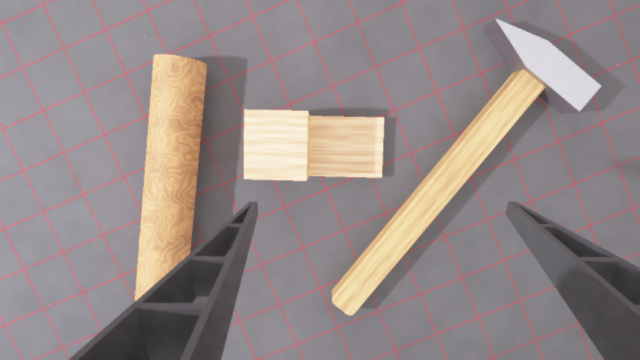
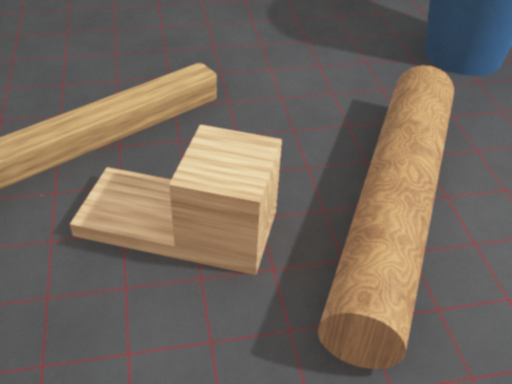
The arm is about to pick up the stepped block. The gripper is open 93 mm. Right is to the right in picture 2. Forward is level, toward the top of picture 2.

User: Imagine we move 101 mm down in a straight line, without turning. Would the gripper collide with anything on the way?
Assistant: No
